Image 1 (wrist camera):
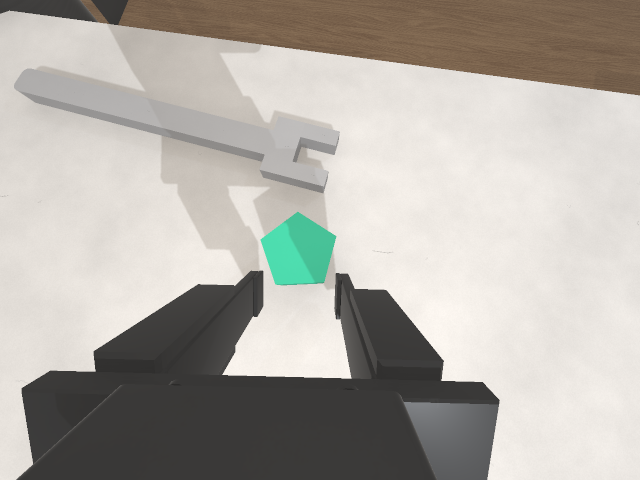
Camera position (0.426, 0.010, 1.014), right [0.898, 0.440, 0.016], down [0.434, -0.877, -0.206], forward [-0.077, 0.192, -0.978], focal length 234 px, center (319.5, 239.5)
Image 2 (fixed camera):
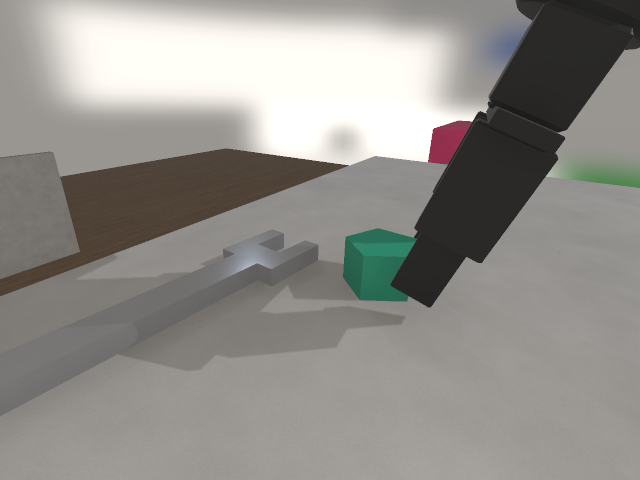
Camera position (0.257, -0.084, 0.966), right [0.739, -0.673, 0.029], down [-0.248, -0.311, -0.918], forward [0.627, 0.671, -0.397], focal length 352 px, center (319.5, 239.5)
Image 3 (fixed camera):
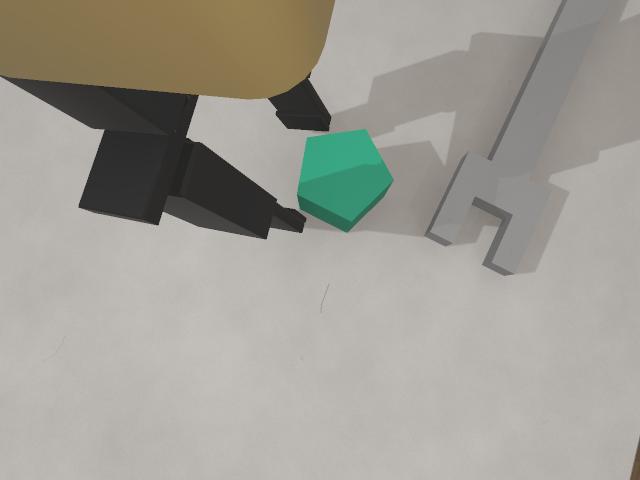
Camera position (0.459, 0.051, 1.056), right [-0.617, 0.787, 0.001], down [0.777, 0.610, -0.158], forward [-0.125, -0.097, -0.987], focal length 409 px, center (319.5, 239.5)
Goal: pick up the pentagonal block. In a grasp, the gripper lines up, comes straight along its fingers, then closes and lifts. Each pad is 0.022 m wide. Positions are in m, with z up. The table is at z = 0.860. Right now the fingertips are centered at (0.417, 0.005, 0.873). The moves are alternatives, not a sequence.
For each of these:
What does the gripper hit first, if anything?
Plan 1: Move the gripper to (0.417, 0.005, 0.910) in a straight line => Nothing
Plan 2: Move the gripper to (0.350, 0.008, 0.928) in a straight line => The pentagonal block
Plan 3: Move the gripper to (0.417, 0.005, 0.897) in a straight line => Nothing
